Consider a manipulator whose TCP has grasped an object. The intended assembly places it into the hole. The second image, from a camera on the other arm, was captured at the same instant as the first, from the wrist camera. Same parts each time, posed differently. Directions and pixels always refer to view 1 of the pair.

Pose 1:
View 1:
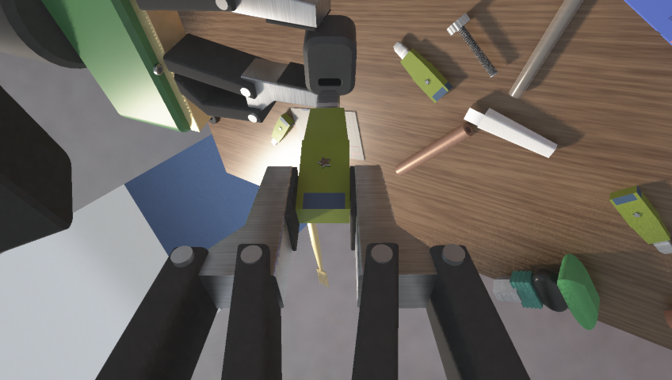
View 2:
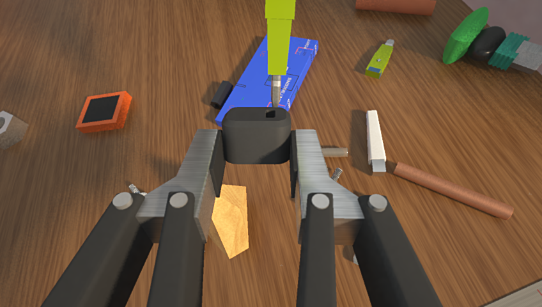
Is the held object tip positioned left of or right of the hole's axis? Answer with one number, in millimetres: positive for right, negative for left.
0
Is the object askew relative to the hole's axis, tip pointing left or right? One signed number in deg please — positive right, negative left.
0
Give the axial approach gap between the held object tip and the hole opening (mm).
3

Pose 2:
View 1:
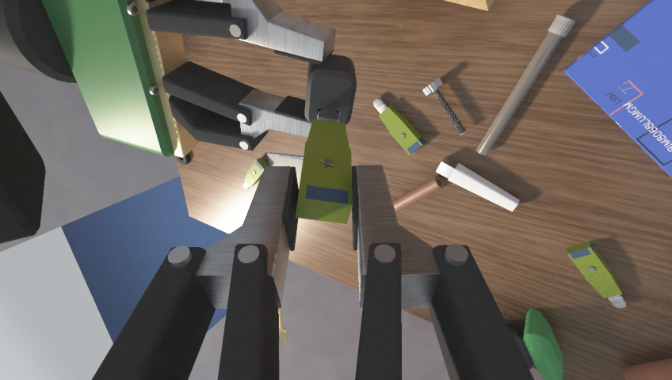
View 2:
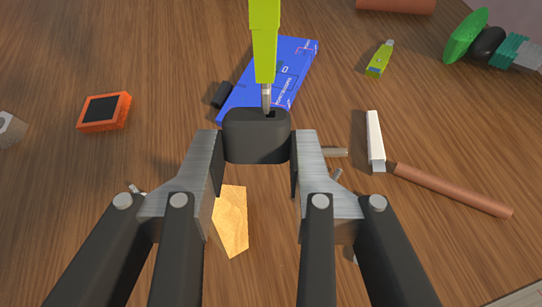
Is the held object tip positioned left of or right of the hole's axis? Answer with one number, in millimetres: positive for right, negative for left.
0
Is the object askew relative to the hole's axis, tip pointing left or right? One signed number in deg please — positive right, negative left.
2
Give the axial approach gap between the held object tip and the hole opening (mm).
1

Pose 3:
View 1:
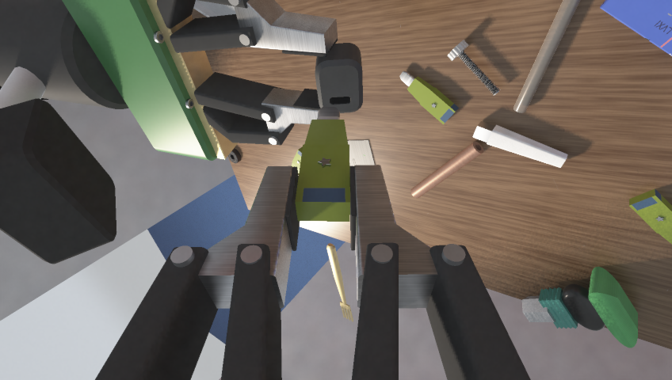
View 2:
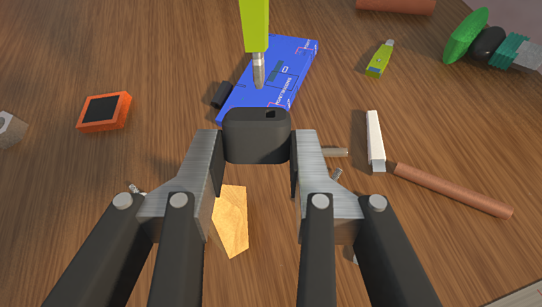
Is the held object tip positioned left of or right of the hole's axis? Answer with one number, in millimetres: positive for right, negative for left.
-5
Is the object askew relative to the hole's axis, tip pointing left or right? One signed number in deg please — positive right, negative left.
0
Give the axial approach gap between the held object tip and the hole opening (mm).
11

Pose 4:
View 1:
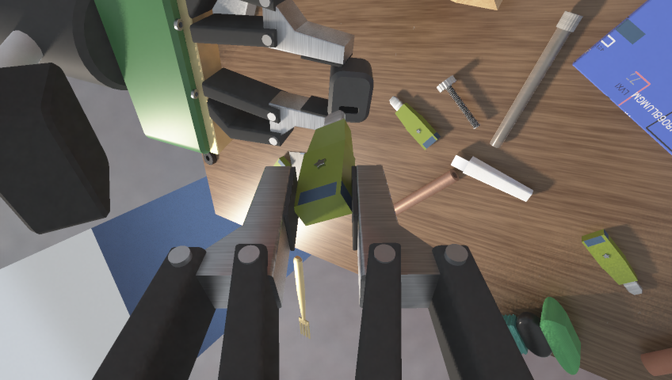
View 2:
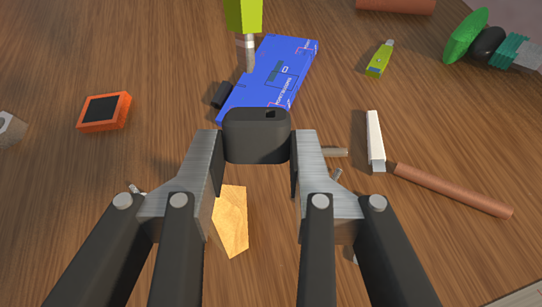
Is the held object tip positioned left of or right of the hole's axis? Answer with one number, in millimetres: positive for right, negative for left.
-6
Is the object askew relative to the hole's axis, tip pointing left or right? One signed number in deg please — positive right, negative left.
3
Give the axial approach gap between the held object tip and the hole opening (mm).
16

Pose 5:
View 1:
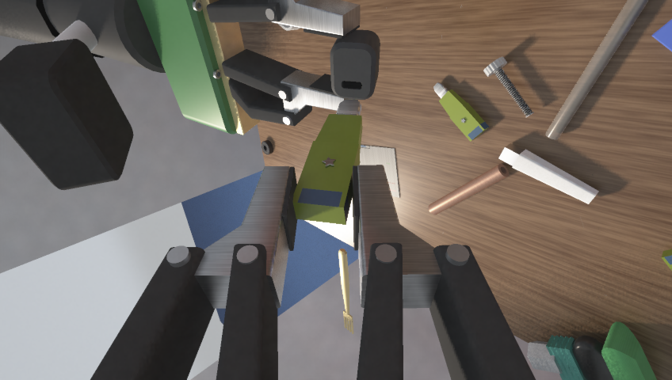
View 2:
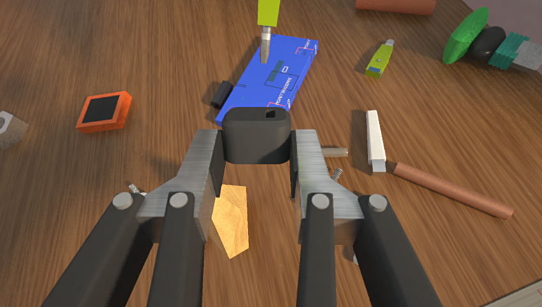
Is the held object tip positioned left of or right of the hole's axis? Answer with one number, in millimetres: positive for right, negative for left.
2
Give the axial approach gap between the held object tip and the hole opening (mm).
18
